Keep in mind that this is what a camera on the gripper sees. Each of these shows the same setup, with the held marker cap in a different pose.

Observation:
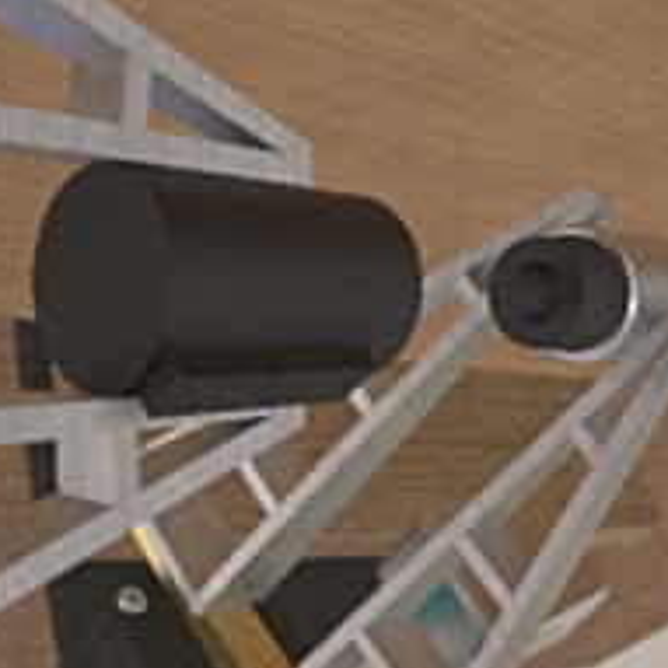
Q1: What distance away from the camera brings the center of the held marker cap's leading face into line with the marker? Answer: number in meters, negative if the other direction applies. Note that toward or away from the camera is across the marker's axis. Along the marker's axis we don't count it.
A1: 0.0000
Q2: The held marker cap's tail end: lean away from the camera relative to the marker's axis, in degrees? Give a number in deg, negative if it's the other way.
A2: 0
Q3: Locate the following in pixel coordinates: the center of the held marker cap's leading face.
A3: [351, 286]

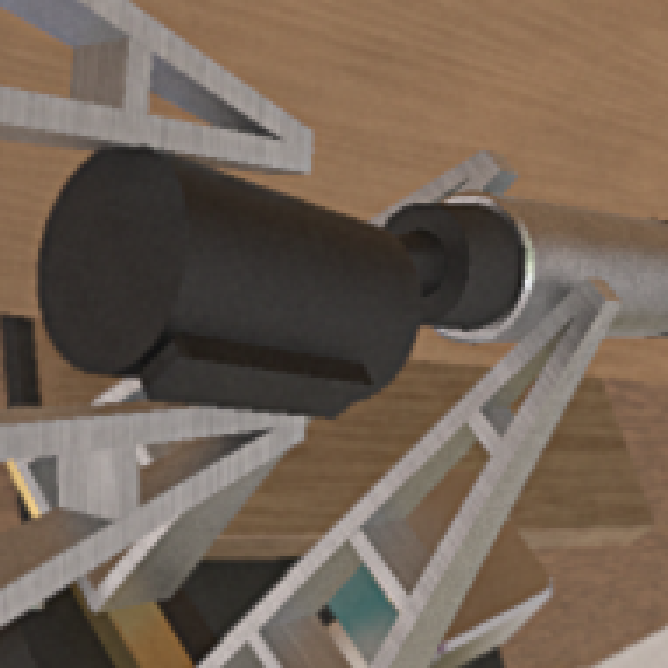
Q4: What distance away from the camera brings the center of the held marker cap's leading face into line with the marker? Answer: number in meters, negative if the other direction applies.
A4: +0.0046
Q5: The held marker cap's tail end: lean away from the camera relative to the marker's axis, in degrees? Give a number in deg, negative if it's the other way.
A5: -3
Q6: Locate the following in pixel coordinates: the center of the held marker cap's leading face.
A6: [347, 312]

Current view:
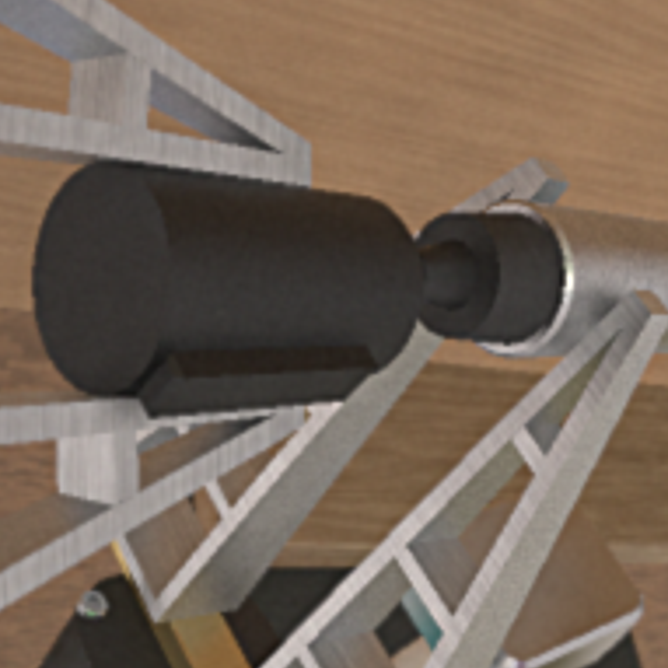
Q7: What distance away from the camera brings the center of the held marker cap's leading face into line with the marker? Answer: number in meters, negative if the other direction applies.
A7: +0.0012
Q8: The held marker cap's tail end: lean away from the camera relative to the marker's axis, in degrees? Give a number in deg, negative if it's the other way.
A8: -8
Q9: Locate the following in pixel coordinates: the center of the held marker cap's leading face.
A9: [351, 286]

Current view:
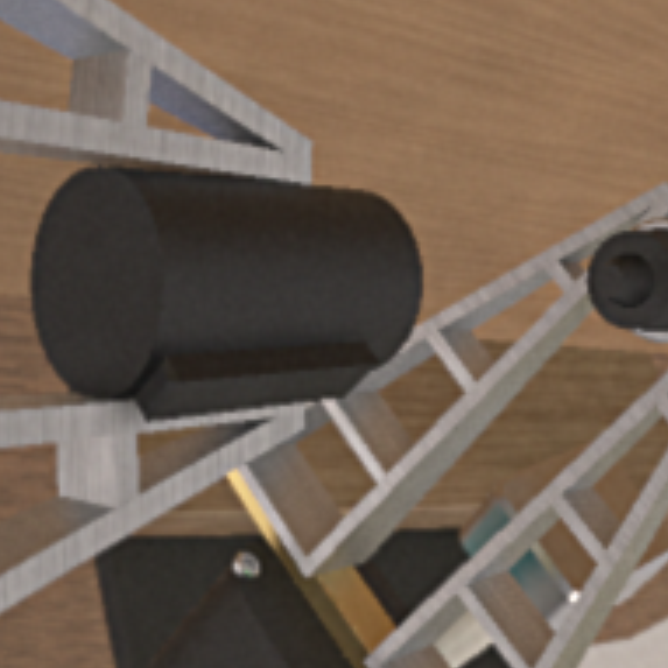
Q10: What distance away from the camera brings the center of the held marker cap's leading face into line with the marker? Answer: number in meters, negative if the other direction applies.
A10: -0.0002
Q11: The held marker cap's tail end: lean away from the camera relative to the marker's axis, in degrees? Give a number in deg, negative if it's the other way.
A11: 0
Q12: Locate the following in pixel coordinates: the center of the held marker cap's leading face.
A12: [353, 281]

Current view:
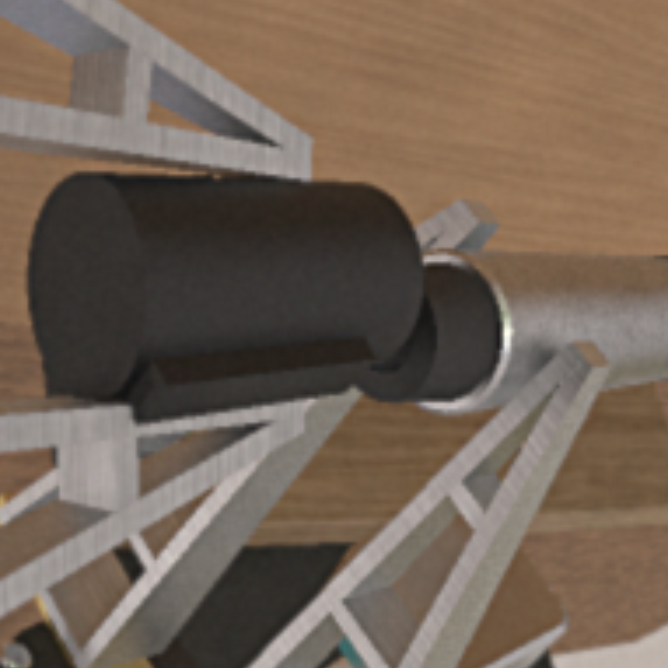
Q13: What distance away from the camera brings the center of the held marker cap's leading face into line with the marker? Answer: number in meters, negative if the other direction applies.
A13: +0.0026
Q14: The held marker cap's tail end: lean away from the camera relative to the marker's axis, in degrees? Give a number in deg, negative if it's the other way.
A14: +3
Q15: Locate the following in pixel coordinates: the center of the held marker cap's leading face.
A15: [356, 274]

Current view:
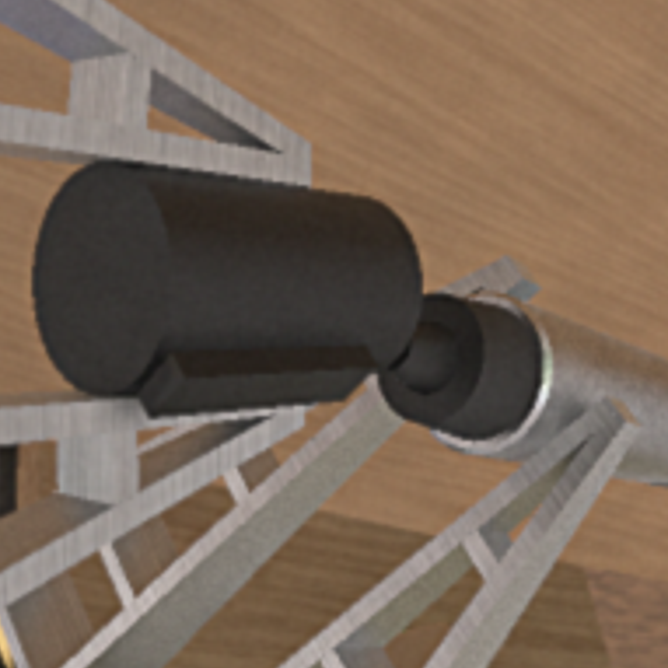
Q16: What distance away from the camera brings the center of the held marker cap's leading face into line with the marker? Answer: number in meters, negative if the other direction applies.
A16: -0.0036
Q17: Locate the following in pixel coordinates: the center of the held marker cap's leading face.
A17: [351, 286]
